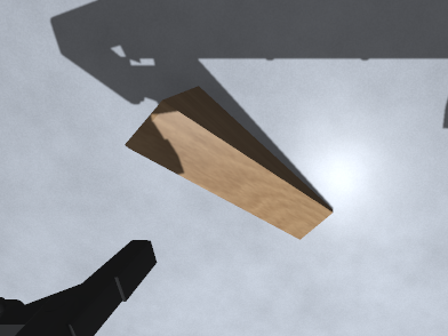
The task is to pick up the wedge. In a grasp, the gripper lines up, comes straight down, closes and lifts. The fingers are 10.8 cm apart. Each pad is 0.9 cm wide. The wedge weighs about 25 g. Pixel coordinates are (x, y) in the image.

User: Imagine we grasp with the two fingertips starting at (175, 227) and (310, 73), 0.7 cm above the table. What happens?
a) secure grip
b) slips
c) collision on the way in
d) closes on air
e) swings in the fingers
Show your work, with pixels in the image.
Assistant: Way in: clear.
The fingers overlap it by 1.7 cm from their tips.
Width at the pads: 2.5 cm
Once gripped, the pads press on it head-on.
Weight: about 25 g
Center of mass: (228, 160), 0.2 cm horizontally from the middle of where it's gripped
The pads can hold that.
Answer: a
